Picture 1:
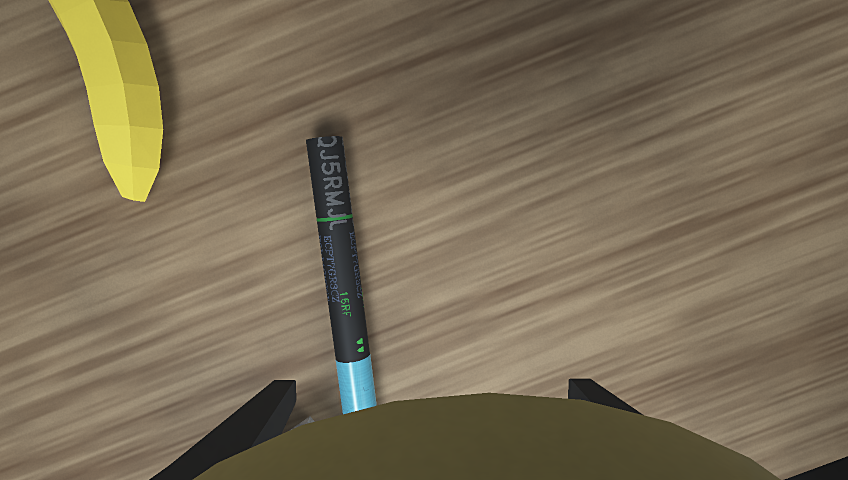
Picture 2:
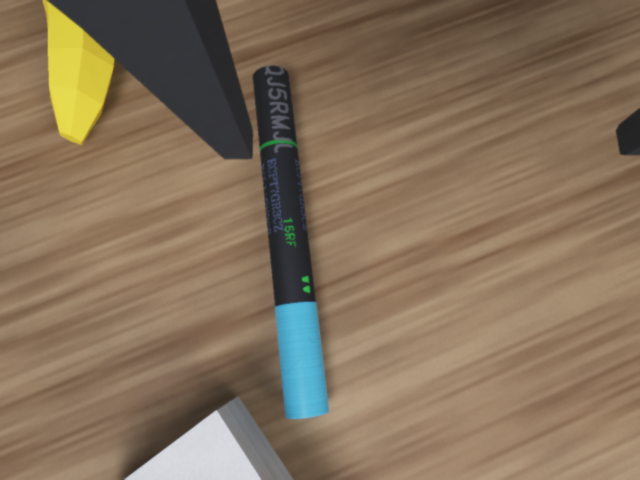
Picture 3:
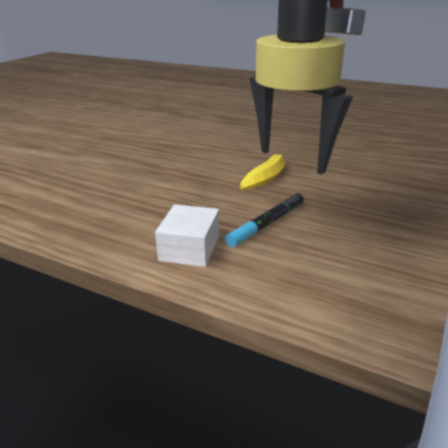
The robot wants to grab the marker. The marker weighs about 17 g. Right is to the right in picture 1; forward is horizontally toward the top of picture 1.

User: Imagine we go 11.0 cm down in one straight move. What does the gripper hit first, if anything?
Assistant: The marker
